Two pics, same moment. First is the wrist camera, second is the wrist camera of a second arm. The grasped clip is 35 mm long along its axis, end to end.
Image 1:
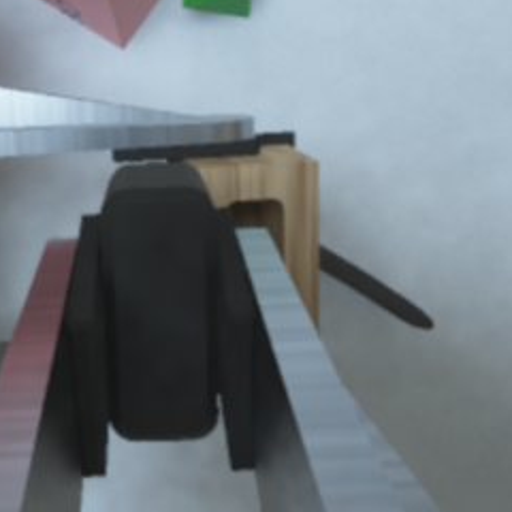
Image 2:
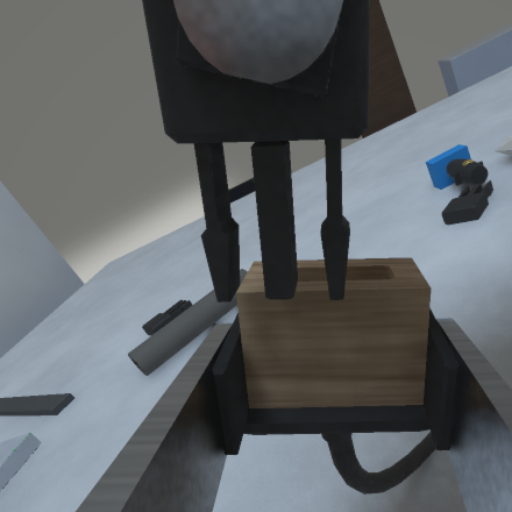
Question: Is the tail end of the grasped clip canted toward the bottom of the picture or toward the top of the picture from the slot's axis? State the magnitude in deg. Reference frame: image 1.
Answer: 0°
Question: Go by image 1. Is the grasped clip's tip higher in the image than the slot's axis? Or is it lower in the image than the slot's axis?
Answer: higher
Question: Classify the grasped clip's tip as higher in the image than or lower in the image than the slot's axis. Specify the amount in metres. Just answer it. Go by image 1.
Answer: 0.006 m higher
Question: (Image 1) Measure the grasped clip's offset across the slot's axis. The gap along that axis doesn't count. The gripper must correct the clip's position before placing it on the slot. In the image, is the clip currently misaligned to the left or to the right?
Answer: To the left
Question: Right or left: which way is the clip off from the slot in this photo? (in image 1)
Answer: It's off to the left.
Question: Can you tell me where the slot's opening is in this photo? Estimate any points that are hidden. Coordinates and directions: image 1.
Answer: (256, 271)
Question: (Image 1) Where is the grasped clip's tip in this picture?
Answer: (156, 229)
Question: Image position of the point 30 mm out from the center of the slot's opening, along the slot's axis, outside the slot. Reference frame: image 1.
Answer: (312, 360)
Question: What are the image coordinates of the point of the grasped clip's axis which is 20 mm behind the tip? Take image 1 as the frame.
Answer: (158, 273)
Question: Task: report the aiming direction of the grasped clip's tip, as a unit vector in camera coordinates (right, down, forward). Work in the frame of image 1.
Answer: [0.01, -0.22, 0.98]
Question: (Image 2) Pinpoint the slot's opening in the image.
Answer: (333, 273)
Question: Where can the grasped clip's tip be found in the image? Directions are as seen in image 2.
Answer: (282, 291)
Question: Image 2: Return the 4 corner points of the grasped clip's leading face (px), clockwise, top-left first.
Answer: (227, 284), (343, 282), (343, 299), (216, 302)
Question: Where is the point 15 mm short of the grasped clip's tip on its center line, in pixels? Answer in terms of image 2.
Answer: (272, 166)
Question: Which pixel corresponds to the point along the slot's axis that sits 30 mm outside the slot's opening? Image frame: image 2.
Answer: (327, 44)
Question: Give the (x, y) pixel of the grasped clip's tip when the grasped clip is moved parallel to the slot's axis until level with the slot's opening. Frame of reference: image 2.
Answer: (283, 303)
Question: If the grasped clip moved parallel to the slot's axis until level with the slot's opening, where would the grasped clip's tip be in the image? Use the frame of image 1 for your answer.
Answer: (155, 227)
